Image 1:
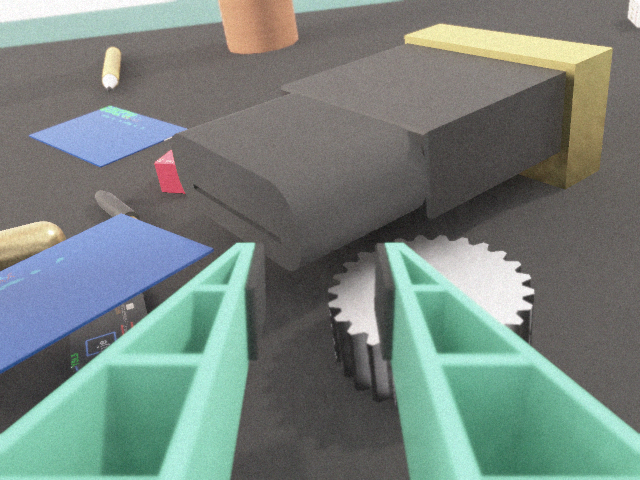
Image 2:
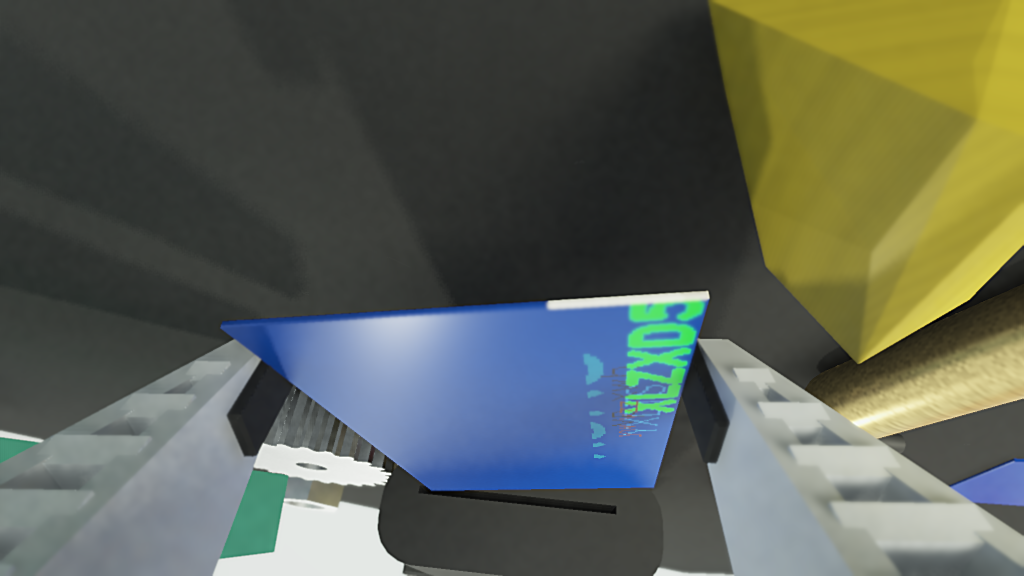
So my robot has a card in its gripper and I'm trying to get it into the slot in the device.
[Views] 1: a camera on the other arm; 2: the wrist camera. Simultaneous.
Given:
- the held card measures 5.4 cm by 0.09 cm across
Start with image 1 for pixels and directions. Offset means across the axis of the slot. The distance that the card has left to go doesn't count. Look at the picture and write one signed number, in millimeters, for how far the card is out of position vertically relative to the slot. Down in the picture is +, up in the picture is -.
-3.1 mm

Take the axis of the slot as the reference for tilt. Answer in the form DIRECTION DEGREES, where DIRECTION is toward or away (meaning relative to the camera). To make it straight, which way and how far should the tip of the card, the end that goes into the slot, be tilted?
toward 7

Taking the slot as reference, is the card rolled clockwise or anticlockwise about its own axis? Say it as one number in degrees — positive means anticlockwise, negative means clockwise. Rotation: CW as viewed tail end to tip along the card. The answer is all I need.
5

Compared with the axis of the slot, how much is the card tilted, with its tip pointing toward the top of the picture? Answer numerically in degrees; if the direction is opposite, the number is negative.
4

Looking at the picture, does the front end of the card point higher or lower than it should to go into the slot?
higher

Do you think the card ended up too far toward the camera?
No

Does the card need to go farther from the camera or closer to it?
Closer to the camera, by 4.9 mm.
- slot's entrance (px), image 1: (233, 211)
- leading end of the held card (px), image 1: (163, 230)
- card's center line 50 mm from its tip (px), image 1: (6, 312)
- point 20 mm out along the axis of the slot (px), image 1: (177, 235)
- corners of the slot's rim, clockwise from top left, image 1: (193, 183), (280, 237), (281, 244), (194, 189)
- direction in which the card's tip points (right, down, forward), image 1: [0.70, -0.44, 0.56]
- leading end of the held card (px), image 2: (539, 487)
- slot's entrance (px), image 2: (516, 499)
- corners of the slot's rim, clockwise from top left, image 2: (420, 485), (616, 505), (616, 514), (418, 493)
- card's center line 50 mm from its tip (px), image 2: (505, 419)
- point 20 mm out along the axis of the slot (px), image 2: (516, 484)
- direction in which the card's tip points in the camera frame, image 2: [0.15, 0.51, 0.85]
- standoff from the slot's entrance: 21.7 mm
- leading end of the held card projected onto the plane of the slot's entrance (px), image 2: (537, 503)
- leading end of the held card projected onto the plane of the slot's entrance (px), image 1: (224, 204)

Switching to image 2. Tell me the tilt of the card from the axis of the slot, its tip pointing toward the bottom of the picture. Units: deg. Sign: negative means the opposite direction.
1

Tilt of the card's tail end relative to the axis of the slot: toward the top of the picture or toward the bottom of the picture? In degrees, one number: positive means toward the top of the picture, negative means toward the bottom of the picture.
1
